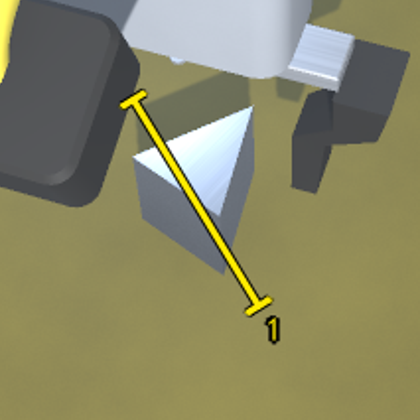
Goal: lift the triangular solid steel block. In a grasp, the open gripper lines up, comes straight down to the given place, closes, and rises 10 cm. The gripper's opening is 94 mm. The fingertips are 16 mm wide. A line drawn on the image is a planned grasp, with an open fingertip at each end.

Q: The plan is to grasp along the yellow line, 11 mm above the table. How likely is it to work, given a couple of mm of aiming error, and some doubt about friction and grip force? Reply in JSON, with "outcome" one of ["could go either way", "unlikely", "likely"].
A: {"outcome": "likely"}
